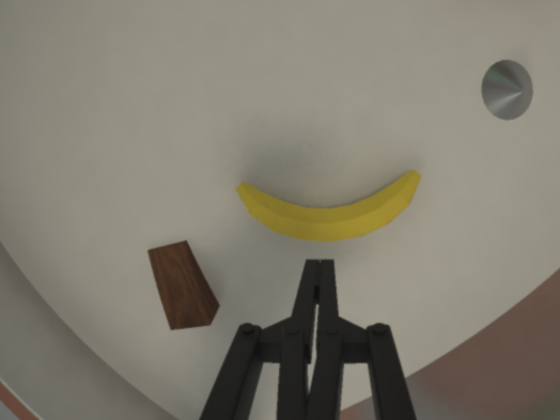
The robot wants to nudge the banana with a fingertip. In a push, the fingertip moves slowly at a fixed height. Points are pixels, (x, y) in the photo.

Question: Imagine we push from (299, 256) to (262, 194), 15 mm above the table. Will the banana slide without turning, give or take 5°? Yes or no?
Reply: No
